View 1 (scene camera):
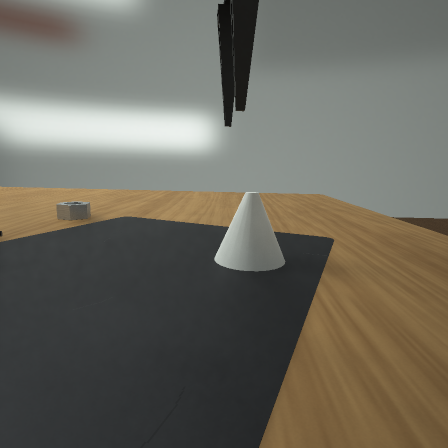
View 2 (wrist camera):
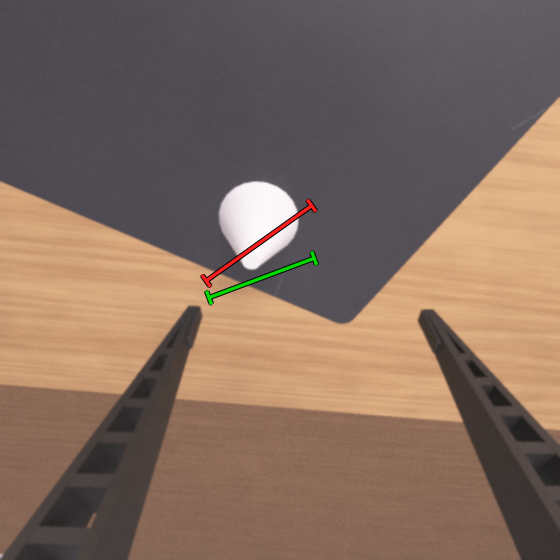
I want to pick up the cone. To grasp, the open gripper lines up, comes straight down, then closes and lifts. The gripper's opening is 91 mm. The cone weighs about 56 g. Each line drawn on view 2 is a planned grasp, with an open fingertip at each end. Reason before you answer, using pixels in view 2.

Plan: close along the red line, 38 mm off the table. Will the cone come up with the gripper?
Open fingertips: (206, 280) and (311, 205)
Way in: clear.
The fingers overlap it by 19 mm from their tips.
Width at the pads: 25 mm
Once gripped, the pads press on it about 25° from head-on.
Weight: about 56 g
Center of mass: (256, 231), 0 mm horizontally from the middle of where it's gripped
The pads can hold that.
Answer: Yes
